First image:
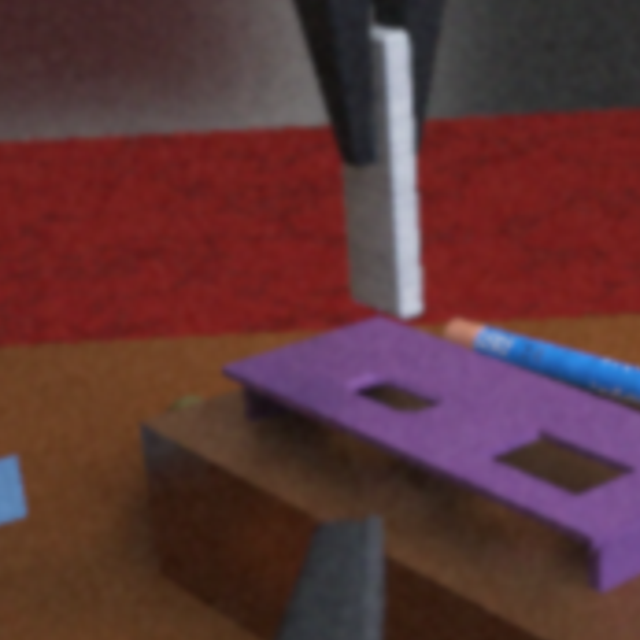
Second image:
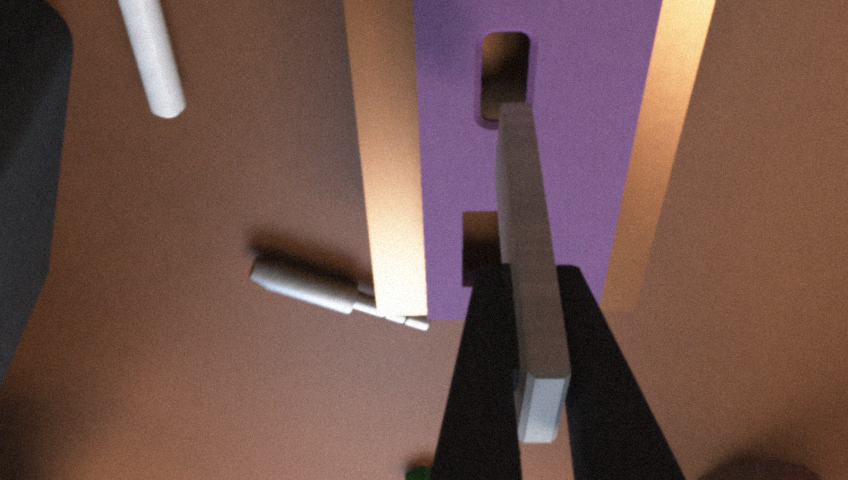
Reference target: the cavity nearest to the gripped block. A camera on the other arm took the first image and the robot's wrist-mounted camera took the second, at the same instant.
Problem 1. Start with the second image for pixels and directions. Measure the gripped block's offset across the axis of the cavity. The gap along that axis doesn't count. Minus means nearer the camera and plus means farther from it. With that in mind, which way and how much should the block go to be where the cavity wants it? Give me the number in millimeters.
+1 mm
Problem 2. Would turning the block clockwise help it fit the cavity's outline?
No.
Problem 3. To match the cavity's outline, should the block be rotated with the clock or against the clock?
against
